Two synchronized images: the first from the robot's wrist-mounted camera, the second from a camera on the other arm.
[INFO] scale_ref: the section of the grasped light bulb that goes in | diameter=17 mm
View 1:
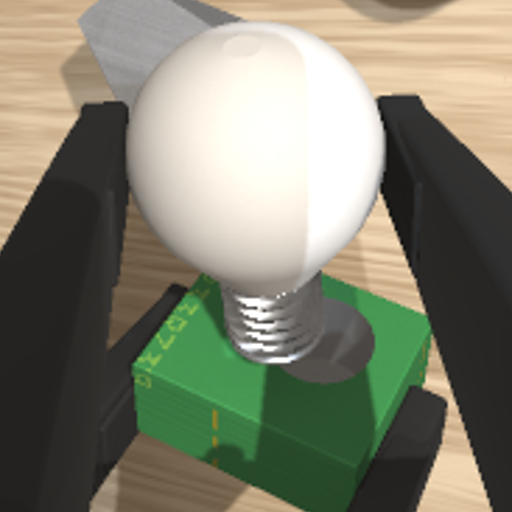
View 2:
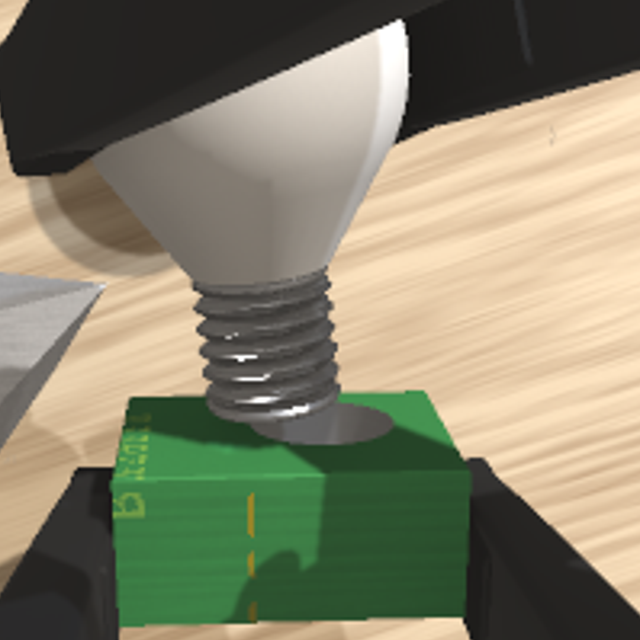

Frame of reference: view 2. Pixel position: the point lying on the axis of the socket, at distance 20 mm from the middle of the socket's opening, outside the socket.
(322, 266)
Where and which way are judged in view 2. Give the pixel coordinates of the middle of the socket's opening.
(322, 422)
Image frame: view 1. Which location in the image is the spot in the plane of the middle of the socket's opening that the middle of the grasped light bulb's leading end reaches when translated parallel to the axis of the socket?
(275, 343)
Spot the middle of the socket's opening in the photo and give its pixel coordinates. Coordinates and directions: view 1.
(320, 338)
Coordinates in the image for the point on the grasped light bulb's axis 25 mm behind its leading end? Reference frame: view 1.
(263, 220)
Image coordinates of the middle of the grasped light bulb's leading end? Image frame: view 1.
(276, 327)
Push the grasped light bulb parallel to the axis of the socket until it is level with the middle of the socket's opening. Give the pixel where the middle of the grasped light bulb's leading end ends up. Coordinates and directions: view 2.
(274, 434)
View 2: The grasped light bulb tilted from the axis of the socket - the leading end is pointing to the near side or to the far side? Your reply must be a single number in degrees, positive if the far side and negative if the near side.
2
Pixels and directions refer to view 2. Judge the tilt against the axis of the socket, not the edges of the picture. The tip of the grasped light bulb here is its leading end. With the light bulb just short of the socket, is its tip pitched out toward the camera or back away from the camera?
Back away from the camera
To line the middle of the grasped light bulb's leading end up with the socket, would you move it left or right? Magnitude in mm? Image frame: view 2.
6.0 mm right
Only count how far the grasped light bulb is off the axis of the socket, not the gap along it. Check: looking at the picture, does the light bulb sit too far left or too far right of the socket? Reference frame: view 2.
Too far left
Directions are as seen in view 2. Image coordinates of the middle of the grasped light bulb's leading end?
(274, 401)
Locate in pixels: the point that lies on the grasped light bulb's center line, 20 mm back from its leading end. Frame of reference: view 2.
(256, 241)
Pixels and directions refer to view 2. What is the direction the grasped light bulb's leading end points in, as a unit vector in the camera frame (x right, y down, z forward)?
[0.10, 0.92, 0.38]
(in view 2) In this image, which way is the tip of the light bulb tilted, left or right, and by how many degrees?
Right, 5 degrees
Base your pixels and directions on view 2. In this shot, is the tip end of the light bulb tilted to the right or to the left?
It's tilted to the right.
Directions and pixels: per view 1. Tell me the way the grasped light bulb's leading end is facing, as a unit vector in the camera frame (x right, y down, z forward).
[0.09, 0.79, 0.61]
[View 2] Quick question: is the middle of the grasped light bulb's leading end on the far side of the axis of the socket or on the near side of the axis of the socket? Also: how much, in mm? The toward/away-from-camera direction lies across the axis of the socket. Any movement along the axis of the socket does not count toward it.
5.1 mm to the near side
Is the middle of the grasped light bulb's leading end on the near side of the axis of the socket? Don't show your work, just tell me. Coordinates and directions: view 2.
Yes
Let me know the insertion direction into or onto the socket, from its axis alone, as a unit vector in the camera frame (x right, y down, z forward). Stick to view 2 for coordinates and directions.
[0.01, 0.94, 0.34]
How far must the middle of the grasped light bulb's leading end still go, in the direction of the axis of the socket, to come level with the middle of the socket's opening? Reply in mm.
4.3 mm
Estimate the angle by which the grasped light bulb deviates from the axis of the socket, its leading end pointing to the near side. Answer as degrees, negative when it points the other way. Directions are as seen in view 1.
0
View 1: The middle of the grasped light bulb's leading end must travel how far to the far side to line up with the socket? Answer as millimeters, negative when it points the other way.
1.7
